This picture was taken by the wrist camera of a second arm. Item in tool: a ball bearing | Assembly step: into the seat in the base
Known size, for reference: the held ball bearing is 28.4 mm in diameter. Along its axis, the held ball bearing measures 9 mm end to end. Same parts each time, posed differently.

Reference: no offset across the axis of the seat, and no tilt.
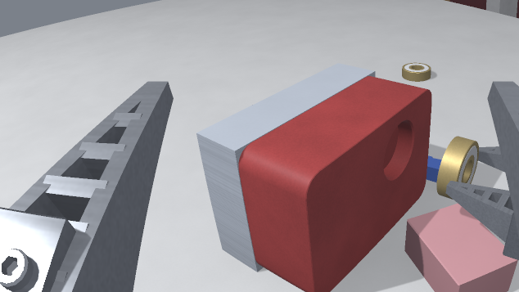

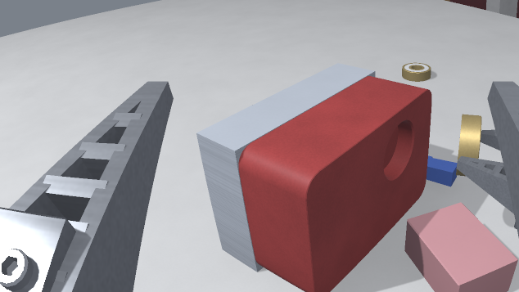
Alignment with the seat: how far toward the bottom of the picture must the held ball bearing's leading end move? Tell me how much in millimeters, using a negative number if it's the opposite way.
10.6
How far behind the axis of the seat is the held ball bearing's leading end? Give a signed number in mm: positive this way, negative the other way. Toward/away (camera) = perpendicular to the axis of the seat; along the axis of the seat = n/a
1.1
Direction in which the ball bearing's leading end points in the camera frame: [-0.95, -0.07, 0.30]

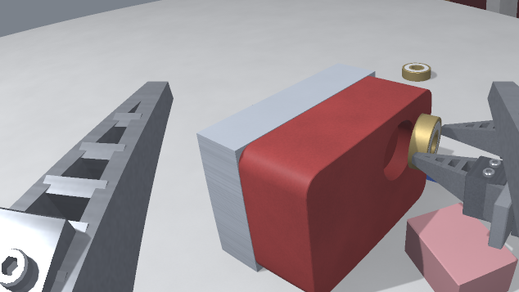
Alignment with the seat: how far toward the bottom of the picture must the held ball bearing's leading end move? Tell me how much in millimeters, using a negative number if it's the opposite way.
7.0
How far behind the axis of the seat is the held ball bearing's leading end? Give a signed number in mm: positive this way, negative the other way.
11.2
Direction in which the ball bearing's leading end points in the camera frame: [-0.89, -0.18, 0.43]
